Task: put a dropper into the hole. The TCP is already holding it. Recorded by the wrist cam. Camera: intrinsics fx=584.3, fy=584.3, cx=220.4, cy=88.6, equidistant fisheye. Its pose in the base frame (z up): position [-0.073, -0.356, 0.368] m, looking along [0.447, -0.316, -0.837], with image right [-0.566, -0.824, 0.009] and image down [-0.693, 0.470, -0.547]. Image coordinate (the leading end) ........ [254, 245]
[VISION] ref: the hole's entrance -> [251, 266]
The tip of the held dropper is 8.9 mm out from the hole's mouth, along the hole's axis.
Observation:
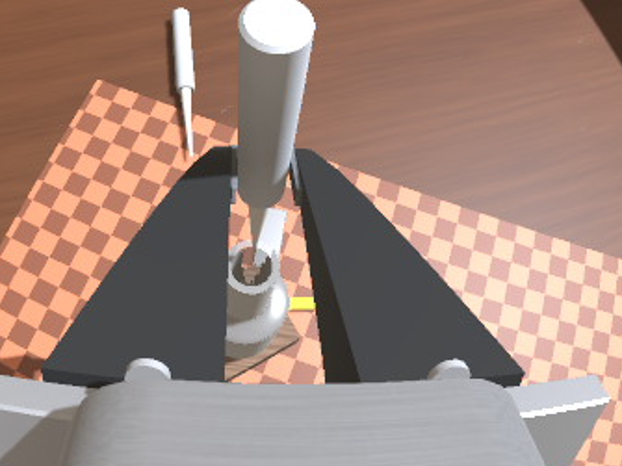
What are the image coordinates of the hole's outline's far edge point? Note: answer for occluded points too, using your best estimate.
[255, 247]

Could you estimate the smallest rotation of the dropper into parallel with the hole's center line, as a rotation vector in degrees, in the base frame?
[1, -1, 0]

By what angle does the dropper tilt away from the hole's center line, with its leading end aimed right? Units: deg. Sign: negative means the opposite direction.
2

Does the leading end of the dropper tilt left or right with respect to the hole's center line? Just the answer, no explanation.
right

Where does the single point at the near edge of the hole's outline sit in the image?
[247, 285]

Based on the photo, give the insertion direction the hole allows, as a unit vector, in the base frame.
[0.00, 0.00, -1.00]

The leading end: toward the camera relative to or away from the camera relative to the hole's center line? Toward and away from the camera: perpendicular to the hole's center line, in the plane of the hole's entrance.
away

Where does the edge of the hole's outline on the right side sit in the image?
[271, 270]

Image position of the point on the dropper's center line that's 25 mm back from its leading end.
[257, 223]

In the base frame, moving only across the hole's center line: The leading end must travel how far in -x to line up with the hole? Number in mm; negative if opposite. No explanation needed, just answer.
4.3

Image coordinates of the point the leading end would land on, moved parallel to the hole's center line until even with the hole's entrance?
[253, 252]

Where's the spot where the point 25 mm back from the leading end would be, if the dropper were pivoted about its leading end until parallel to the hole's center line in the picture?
[259, 223]
